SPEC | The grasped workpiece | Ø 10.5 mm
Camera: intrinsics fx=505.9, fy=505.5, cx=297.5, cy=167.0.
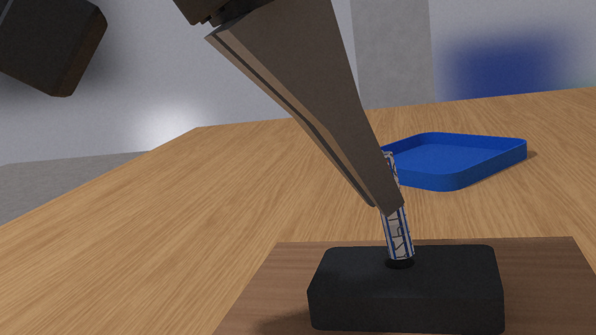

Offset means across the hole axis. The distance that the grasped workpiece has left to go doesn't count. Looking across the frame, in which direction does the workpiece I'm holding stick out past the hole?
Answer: To the right.

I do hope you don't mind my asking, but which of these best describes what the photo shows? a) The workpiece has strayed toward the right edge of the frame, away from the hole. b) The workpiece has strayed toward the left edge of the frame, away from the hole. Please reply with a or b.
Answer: a

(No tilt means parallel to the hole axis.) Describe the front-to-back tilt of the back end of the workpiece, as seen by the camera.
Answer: Leaning away from the camera

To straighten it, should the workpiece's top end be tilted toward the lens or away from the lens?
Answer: Toward the lens, 7 degrees.

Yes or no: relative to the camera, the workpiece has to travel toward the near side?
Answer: No

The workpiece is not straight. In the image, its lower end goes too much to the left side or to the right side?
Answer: right

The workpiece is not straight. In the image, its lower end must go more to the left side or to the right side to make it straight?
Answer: left

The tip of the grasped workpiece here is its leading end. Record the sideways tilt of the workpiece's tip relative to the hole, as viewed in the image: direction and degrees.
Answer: Right, 7°
